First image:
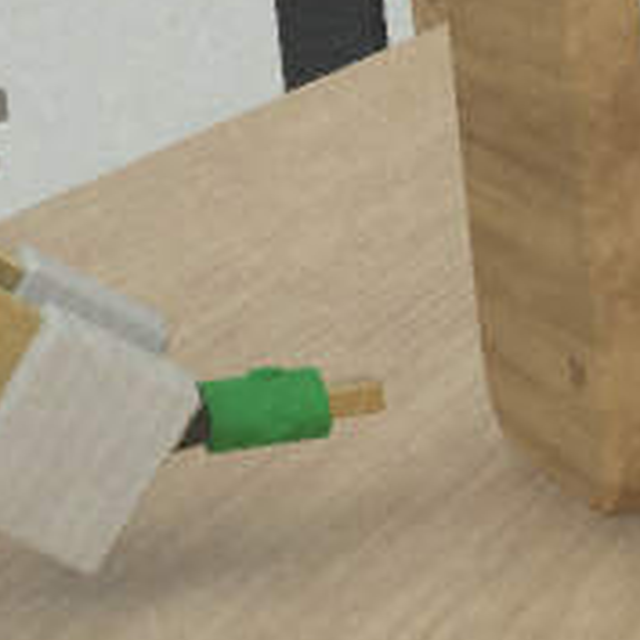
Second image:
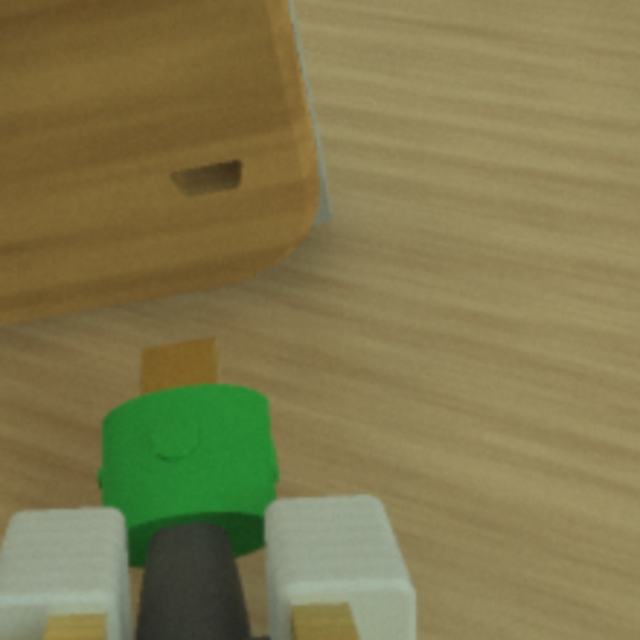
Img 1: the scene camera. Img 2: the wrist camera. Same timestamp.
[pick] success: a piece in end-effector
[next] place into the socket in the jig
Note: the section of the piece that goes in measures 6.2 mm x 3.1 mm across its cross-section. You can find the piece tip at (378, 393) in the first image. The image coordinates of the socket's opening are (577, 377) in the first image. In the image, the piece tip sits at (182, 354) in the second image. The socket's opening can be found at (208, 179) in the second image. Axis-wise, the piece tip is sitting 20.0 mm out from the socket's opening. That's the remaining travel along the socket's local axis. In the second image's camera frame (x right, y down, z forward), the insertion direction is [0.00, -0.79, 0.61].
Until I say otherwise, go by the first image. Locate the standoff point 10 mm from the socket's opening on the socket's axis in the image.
(481, 390)

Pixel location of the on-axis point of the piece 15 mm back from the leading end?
(232, 414)

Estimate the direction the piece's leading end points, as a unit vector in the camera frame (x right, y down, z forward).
[0.98, -0.13, 0.15]

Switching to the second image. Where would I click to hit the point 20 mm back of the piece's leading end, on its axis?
(190, 564)

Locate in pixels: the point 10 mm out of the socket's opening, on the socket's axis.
(213, 262)

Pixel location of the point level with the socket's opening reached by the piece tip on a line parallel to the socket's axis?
(174, 180)

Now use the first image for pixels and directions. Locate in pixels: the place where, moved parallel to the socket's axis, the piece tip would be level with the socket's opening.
(569, 365)

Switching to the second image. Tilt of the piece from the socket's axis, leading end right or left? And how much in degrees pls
0°

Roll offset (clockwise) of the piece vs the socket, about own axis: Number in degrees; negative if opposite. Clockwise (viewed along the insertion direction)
-1

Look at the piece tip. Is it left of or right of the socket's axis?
Left

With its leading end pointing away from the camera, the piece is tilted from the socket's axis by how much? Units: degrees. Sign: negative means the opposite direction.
0

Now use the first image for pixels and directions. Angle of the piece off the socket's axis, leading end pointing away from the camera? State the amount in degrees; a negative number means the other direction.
0
